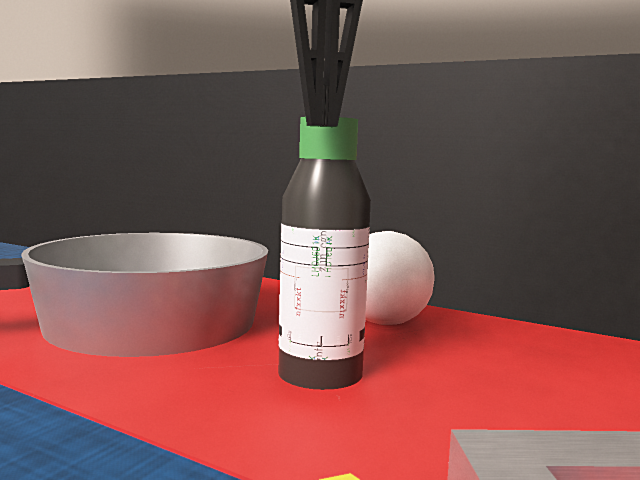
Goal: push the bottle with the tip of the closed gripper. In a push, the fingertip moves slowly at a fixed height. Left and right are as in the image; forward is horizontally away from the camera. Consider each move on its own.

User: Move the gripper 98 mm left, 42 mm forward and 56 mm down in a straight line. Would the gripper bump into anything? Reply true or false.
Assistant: false

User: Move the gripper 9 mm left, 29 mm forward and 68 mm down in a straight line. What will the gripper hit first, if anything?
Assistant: The bottle
